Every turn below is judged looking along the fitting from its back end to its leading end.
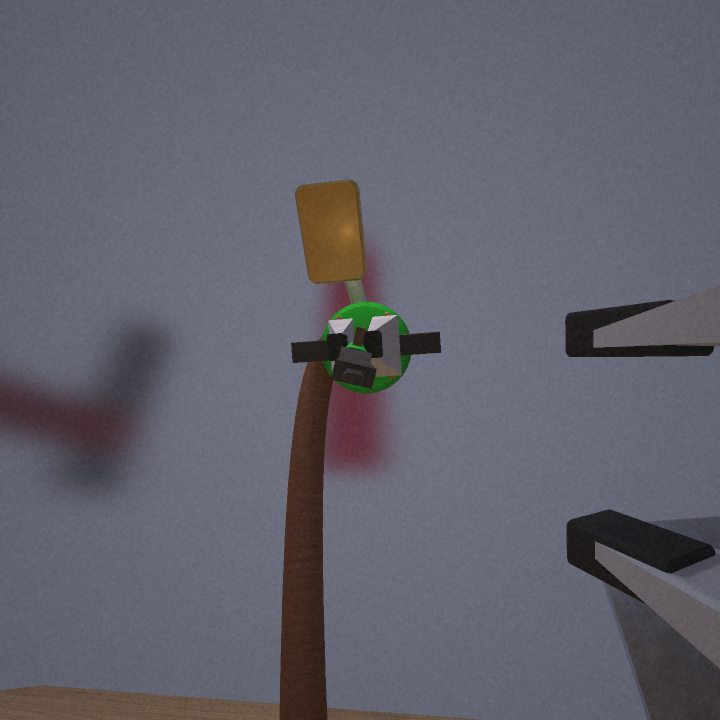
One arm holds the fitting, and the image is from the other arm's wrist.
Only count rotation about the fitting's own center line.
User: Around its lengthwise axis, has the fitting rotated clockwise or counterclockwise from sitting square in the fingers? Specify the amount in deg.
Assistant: 18 deg counterclockwise
